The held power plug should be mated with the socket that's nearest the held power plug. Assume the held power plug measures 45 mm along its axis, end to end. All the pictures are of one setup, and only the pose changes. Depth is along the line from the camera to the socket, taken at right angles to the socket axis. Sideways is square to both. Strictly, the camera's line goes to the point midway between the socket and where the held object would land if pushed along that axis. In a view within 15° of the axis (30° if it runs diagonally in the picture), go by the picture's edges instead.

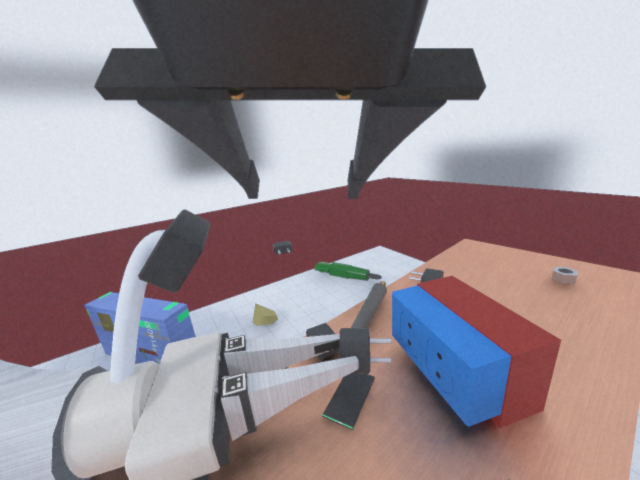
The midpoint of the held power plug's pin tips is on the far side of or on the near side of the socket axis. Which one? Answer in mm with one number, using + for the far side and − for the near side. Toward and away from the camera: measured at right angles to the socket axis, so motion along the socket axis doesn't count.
-7.9

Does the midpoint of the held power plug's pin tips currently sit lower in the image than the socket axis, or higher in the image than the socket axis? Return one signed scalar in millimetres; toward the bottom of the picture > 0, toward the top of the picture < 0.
9.1

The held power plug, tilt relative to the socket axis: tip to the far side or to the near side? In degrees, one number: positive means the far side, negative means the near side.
-14
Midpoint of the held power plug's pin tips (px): (391, 351)
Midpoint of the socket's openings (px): (409, 334)
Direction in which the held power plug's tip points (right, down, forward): [0.99, -0.03, -0.10]
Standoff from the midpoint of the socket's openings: 25.4 mm

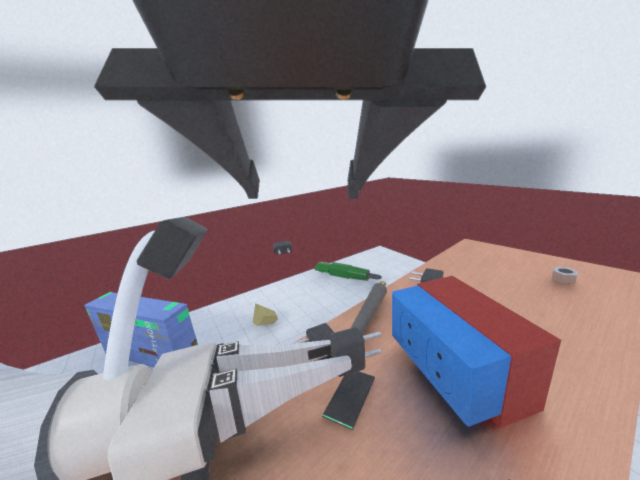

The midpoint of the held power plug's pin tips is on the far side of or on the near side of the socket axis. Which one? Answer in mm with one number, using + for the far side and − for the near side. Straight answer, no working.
-0.1

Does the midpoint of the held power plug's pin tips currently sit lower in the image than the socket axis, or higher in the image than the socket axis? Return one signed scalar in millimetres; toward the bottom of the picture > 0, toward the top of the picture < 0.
0.0

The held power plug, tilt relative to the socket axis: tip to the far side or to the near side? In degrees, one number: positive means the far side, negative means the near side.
0
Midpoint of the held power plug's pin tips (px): (380, 342)
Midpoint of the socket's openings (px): (409, 334)
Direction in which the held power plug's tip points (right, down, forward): [0.96, -0.17, 0.23]
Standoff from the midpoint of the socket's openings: 29.7 mm

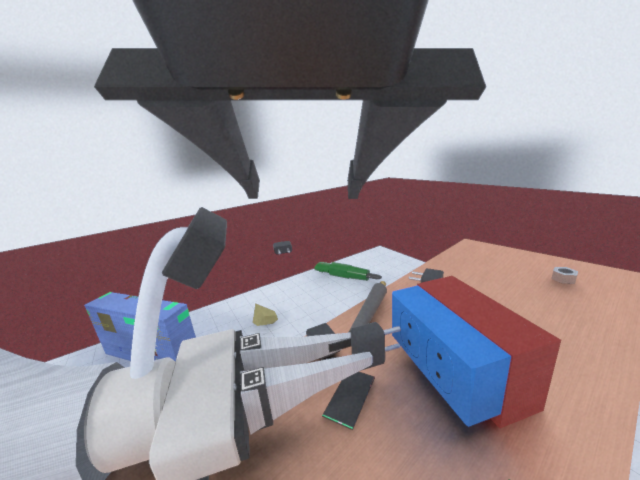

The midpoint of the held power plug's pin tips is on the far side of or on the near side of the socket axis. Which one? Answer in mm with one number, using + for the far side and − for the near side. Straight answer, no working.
0.0

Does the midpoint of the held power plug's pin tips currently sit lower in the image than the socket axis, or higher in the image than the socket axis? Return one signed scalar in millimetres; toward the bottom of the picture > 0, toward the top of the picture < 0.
0.0

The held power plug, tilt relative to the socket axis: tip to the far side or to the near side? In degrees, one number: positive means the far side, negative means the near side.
0
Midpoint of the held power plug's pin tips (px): (399, 337)
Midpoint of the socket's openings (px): (409, 334)
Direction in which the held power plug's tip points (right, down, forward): [0.96, -0.17, 0.23]
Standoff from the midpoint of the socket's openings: 10.4 mm

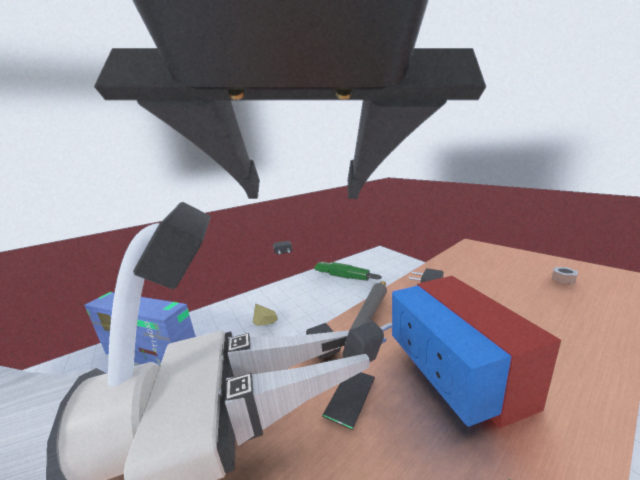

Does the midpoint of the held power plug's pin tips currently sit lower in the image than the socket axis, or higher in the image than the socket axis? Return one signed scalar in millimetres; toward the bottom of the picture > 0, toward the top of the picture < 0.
-6.7

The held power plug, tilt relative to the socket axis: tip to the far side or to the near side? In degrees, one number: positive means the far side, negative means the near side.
18
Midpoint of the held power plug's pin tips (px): (388, 332)
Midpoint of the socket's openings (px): (409, 334)
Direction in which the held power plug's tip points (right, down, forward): [0.82, -0.17, 0.55]
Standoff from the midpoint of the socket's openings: 20.4 mm

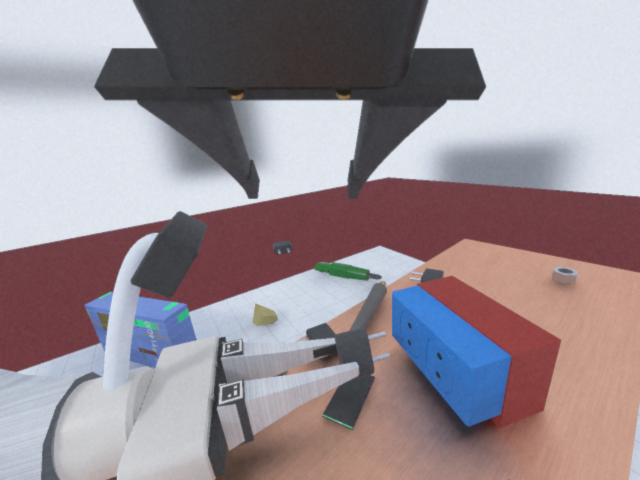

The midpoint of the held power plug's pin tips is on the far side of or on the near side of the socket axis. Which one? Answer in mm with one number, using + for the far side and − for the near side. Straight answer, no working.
-3.8

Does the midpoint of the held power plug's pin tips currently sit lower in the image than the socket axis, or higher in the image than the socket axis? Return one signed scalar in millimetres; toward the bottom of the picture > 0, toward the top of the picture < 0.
3.0

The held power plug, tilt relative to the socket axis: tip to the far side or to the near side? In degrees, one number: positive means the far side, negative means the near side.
-1
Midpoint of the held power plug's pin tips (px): (387, 344)
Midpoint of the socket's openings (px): (409, 334)
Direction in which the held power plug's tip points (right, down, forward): [0.96, -0.18, 0.21]
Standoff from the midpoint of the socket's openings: 25.4 mm

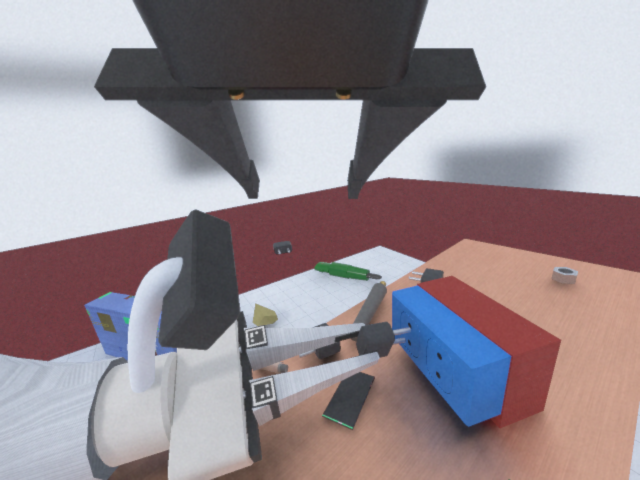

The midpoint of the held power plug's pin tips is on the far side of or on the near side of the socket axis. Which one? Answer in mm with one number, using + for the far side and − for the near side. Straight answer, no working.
-5.0

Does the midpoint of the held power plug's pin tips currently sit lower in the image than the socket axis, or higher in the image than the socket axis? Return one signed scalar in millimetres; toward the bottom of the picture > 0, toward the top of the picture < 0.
0.0

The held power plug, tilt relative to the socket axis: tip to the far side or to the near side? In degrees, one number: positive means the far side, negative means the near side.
-1
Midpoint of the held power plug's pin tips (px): (407, 334)
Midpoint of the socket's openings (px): (409, 334)
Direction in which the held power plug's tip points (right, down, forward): [0.98, -0.12, 0.18]
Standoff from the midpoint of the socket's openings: 4.6 mm

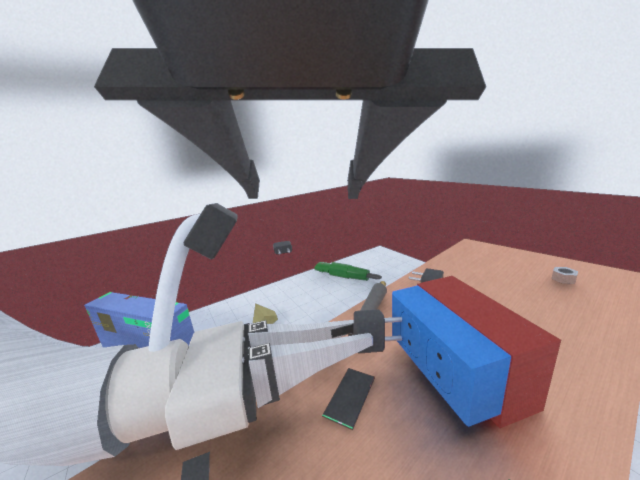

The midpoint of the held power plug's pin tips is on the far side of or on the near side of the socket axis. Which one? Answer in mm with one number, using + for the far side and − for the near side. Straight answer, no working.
4.3

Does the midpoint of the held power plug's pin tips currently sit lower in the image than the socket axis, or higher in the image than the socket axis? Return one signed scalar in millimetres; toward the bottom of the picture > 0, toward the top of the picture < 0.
-6.7

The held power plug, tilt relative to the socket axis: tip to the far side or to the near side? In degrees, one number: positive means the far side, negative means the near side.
-5
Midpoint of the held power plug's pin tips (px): (401, 328)
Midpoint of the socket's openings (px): (409, 334)
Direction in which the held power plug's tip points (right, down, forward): [1.00, -0.05, 0.08]
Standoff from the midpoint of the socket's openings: 3.6 mm

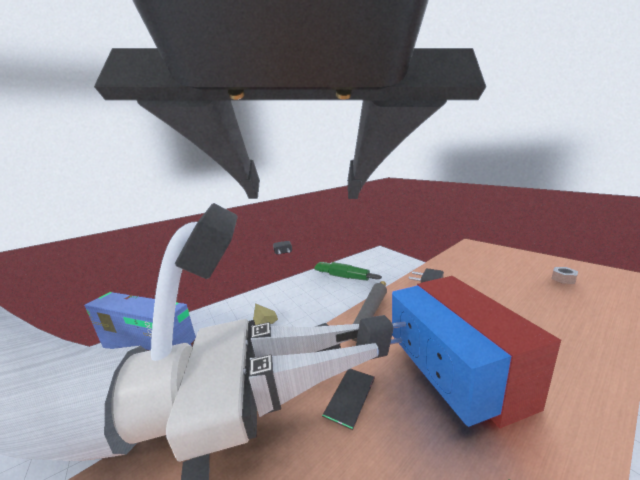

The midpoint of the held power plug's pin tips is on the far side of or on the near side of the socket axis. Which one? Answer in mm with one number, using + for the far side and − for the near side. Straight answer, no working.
6.3

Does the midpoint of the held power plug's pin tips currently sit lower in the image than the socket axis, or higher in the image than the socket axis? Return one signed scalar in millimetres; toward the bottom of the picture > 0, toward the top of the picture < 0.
-3.5

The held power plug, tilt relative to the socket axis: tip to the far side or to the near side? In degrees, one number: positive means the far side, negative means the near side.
9
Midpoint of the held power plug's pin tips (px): (403, 331)
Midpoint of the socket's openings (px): (409, 334)
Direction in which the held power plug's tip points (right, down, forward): [0.94, -0.05, 0.34]
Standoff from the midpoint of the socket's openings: 2.2 mm
